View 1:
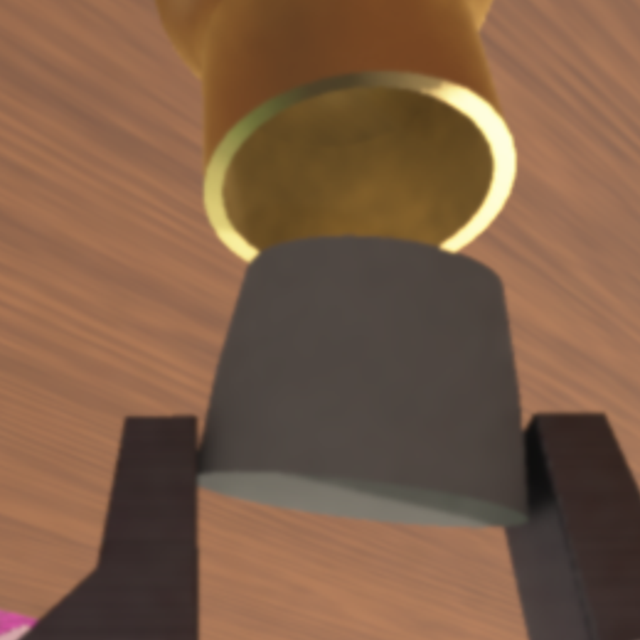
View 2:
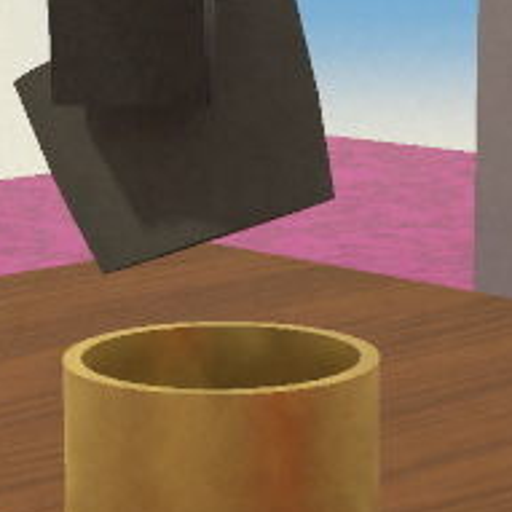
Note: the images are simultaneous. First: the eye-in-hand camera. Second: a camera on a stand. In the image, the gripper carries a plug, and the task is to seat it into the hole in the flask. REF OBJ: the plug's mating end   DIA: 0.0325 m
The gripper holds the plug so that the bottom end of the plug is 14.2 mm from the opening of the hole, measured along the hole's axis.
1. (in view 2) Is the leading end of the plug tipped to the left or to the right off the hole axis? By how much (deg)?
Right, 17.6°
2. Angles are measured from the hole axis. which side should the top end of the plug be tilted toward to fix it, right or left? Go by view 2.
right
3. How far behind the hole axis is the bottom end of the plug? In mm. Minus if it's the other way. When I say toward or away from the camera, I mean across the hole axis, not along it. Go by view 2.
0
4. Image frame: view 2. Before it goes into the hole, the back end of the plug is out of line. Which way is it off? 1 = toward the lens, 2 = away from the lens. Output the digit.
2
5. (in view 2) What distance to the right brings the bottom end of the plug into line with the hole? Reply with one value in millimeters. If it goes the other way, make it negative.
0
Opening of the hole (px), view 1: [356, 190]
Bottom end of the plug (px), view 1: [371, 283]
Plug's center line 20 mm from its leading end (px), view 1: [357, 460]
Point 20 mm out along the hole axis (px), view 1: [377, 324]
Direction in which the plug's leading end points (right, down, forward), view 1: [0.13, -0.94, 0.32]
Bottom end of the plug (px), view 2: [218, 236]
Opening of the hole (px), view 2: [220, 355]
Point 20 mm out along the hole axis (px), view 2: [218, 187]
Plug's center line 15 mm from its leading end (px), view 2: [178, 114]
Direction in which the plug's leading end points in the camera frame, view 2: [0.31, 0.95, 0.00]
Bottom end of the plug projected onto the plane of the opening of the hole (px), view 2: [219, 355]
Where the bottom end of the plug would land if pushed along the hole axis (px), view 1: [357, 191]
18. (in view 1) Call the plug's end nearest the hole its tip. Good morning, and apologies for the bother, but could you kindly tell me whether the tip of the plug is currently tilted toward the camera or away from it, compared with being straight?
Toward
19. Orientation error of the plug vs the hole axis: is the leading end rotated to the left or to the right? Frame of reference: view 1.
Right
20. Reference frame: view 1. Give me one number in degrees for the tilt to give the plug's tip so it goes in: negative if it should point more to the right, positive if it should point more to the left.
+12.1°
